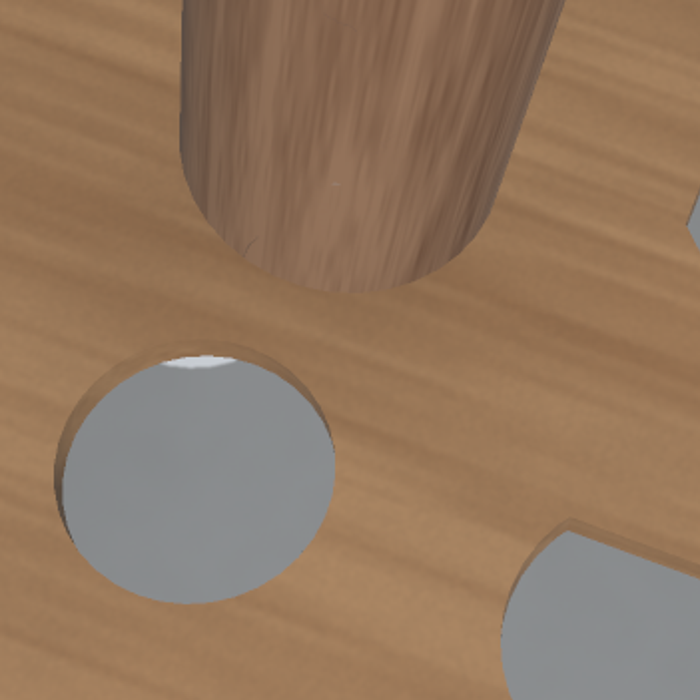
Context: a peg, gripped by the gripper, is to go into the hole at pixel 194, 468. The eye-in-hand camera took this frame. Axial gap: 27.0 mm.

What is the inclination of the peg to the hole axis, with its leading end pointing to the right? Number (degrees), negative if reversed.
-8

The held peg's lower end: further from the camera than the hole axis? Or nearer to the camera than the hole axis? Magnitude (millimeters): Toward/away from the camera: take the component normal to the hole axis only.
further, 11.5 mm

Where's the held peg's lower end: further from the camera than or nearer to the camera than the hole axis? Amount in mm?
further, 11.5 mm

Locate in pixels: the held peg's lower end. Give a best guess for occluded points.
[341, 154]

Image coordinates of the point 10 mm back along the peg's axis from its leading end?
[353, 84]

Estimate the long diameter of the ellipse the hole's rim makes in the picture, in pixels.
283 px

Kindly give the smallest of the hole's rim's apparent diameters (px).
261 px

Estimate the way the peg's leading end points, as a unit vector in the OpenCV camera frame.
[-0.15, 0.29, 0.95]

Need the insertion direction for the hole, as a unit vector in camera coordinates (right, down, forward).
[0.00, 0.29, 0.96]

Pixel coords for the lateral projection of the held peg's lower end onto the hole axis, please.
[145, 341]

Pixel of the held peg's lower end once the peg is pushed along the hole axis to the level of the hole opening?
[359, 307]
